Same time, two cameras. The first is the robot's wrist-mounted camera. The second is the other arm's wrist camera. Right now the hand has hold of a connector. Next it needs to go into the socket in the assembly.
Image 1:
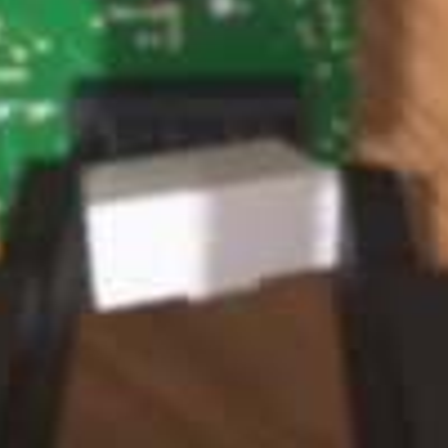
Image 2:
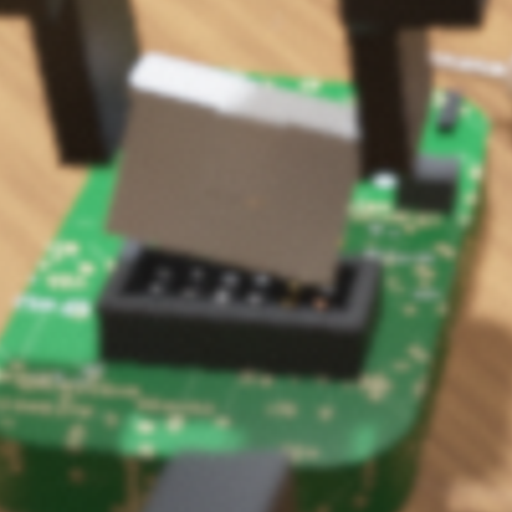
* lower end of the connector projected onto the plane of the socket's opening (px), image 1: (177,169)
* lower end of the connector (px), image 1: (179,193)
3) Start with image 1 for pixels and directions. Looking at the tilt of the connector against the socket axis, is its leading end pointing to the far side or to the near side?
far side
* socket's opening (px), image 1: (189,155)
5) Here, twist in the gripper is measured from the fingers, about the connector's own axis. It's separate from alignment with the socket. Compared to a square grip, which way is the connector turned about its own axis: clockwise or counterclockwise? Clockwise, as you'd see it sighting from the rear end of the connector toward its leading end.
counterclockwise
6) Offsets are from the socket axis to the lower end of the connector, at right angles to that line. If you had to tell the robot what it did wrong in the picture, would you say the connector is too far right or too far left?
I'd say it's too far left.
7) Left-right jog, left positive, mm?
-1.9 mm
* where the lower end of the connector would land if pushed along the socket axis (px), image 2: (224,288)
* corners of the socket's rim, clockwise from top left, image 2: (140,244), (363,263), (346,315), (115,296)
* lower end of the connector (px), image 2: (223,245)
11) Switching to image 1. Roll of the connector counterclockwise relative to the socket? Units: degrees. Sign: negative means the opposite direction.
+3
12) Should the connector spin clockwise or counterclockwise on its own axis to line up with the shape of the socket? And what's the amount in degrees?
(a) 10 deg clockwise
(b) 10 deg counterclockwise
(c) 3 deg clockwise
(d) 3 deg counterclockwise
c
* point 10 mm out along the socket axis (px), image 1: (193,190)
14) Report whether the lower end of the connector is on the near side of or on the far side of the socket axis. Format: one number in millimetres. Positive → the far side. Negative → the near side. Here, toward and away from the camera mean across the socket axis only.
+2.1
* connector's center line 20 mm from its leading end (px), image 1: (220,236)
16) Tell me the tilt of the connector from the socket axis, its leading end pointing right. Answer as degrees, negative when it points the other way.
-12
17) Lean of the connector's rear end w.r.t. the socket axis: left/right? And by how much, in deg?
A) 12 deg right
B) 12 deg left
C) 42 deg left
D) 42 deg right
A
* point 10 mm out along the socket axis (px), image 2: (240,214)
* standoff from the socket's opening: 6.6 mm
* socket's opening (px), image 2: (242,279)
